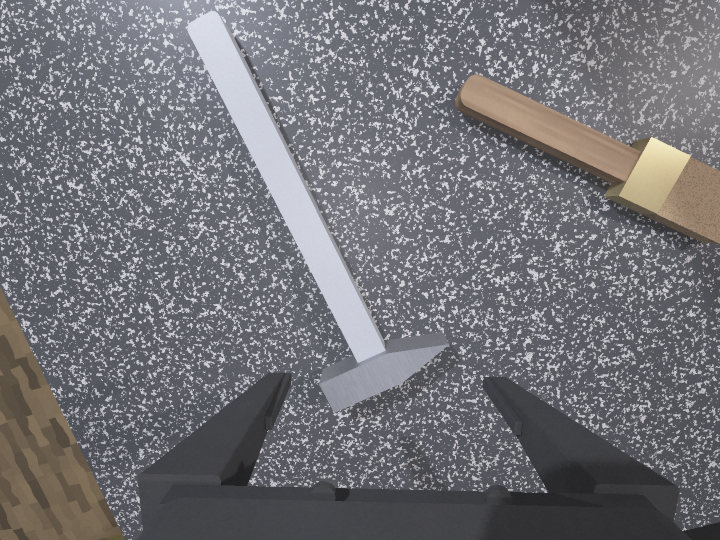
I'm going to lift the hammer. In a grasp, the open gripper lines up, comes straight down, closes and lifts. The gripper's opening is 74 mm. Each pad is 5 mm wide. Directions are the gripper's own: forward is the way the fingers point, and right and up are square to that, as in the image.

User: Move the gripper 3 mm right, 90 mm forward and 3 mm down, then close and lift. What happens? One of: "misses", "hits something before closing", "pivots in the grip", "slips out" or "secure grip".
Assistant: secure grip

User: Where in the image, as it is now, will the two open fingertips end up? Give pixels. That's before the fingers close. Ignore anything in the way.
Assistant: (324, 315) and (440, 318)

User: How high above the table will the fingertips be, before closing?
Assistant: 8 mm
